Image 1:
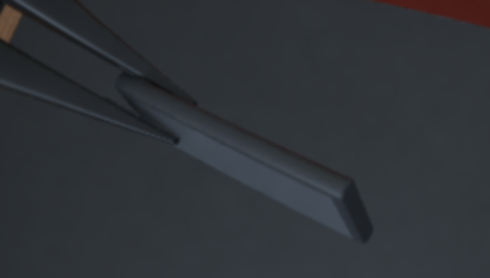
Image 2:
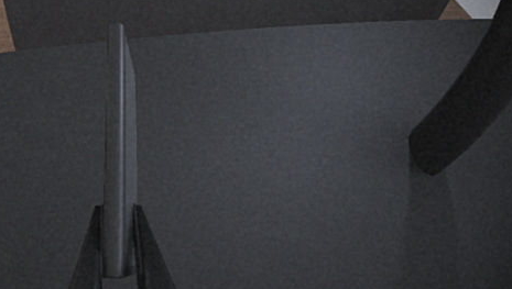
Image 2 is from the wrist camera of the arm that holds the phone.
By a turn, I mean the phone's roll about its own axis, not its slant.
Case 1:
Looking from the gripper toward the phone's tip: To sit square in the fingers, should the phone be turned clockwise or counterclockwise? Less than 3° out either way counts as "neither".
clockwise

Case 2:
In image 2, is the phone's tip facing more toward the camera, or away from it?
away

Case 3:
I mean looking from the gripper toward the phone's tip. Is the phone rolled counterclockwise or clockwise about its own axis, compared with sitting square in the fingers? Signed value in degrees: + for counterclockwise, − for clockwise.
12.0
